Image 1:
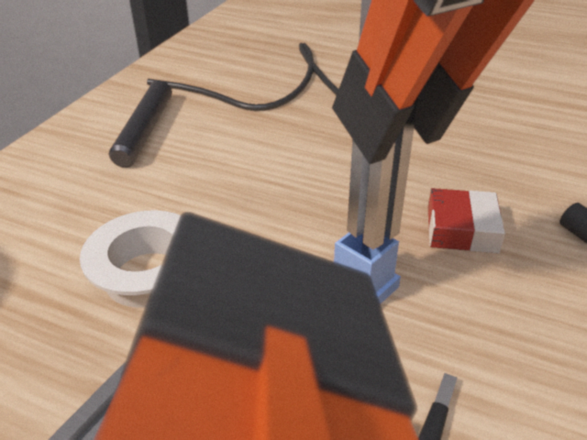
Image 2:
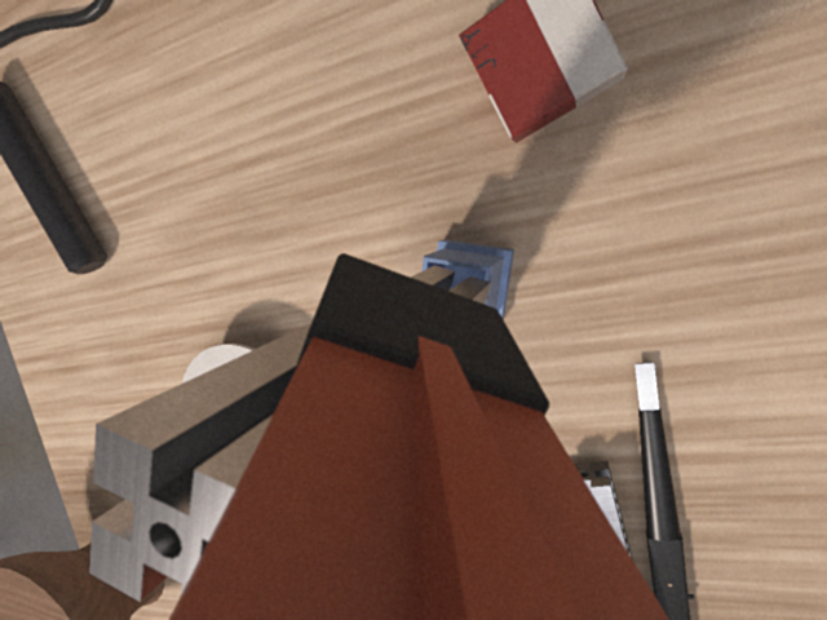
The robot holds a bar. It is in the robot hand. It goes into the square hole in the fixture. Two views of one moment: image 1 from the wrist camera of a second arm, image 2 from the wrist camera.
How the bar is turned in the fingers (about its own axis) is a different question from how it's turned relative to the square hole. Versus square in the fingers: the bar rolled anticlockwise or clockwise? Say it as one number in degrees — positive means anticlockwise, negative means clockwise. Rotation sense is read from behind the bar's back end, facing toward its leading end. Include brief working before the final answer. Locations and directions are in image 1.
Across its leading end, its midline runs from (359, 222) to (386, 241)
Square in the fingers, that would run from (362, 221) to (384, 242)
So it's rolled about 9° anticlockwise
Answer: 9

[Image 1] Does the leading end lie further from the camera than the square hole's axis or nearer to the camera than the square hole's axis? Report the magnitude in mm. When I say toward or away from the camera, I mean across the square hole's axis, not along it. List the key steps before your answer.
Image 1: leading end at (372, 232), square hole at (367, 241)
Image 2: leading end at (455, 301), square hole at (452, 295)
Let g be the gap along the axis, d the offset away from image 1's camera, and s the offset to the right in image 1
s ≈ 1.9 mm
In image 1 it looks 4.0 mm out along the axis: 0.75 g + 0.66 d = 4.0
In image 2 it looks 1.7 mm across the axis (down is positive): -0.98 d + 0.2 s = 1.7
Solving: g = 6.5 mm, d = -1.3 mm
Answer: 1.3 mm nearer

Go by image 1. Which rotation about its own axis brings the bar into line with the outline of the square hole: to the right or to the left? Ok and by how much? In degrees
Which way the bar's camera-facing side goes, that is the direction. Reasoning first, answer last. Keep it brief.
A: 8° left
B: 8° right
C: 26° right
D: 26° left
Across its leading end, its midline runs from (359, 222) to (386, 241)
Matched to the square hole, that would run from (358, 224) to (388, 240)
So it's rolled about 8° to the left
Answer: B

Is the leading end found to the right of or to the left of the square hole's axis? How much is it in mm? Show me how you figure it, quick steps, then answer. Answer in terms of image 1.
Leading end at (372, 232), square hole at (367, 241)
Gap along the axis ≈ 6.4 mm
Pushed straight in, it lands at (371, 244)
Its miss has a component of 4.7 px to the right
Scale that way ≈ 2.45 px/mm
Offset = 4.7 / 2.45 = 1.9 mm
Answer: 1.9 mm right
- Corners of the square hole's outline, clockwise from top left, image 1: (339, 242), (363, 223), (394, 240), (370, 260)
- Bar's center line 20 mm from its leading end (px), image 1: (376, 192)
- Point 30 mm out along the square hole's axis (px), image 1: (372, 182)
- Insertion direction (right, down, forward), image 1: [0.01, 0.77, 0.64]
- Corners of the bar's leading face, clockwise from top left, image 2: (434, 265), (491, 282), (475, 337), (421, 319)
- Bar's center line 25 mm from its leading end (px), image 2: (426, 325)
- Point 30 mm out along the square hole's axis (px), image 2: (418, 320)
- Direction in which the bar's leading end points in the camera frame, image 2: [0.32, -0.21, 0.92]
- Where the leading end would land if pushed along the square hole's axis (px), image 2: (460, 296)
